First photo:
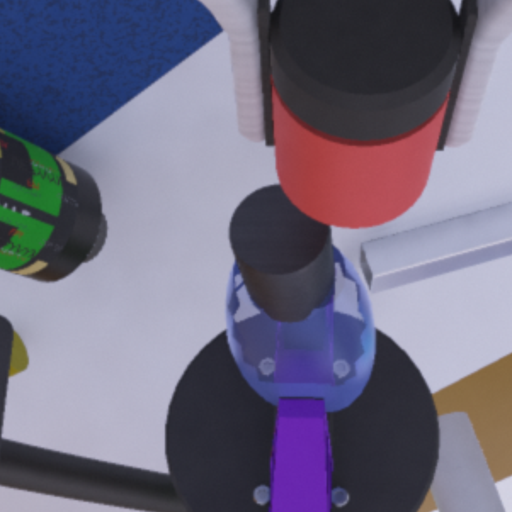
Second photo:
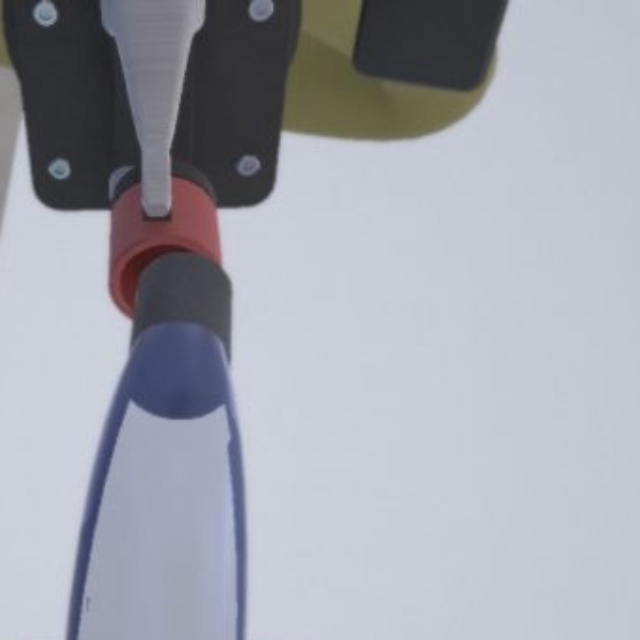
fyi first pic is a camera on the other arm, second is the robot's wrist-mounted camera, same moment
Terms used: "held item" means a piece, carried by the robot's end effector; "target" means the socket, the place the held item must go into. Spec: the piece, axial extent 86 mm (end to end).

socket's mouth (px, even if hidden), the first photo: (352,161)
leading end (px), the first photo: (279,228)
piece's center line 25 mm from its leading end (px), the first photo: (293,293)
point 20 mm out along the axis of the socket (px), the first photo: (345,240)
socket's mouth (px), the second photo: (166,285)
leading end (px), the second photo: (184,288)
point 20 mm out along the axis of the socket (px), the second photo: (168,369)
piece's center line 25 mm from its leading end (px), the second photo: (174,419)
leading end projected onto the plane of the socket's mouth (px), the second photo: (182,237)
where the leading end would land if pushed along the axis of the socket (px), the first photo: (276,177)

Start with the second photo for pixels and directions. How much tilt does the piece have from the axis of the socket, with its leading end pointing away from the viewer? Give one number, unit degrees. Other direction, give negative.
-4

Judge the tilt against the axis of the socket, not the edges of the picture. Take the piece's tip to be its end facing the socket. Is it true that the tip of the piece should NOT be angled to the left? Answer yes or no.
no

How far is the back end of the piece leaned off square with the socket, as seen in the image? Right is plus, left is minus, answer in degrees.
-5°

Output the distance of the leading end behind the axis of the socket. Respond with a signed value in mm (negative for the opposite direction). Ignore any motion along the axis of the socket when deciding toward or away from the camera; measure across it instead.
-9.0

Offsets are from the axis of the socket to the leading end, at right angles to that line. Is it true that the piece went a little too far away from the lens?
No
